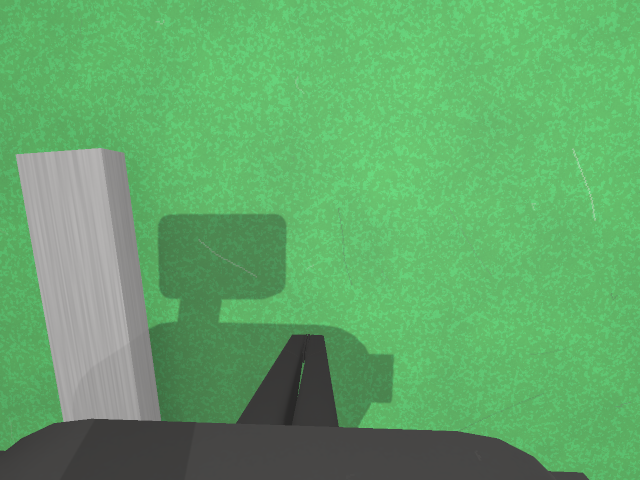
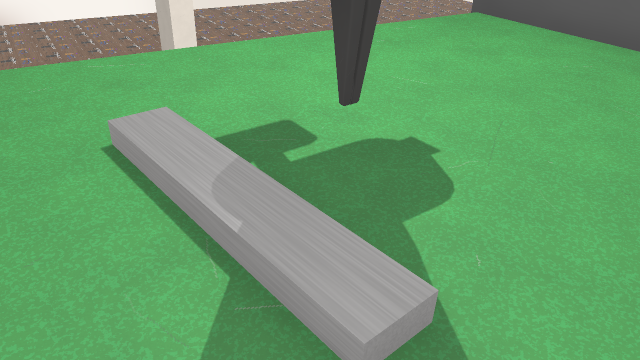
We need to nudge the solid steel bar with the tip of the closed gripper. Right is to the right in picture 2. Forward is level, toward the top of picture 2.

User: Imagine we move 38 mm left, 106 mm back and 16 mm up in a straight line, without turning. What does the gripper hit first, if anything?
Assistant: Nothing
